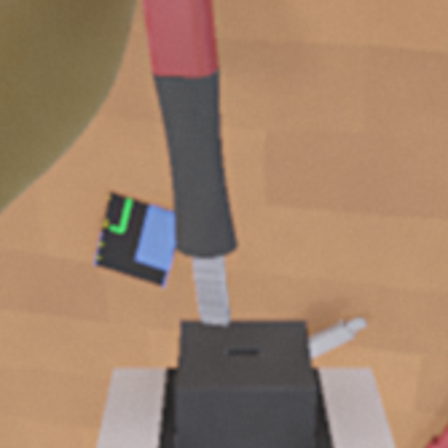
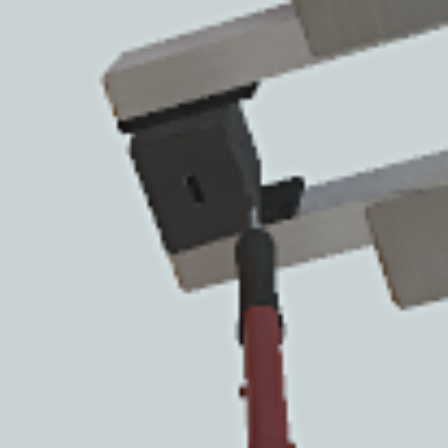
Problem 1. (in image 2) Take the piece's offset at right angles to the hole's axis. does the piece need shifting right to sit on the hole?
no
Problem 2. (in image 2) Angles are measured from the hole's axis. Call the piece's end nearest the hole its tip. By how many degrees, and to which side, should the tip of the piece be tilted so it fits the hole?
2° to the right
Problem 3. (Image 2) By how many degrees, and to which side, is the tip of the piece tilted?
2° to the left
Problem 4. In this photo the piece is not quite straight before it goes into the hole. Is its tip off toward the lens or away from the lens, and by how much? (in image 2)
Toward the lens, 5°
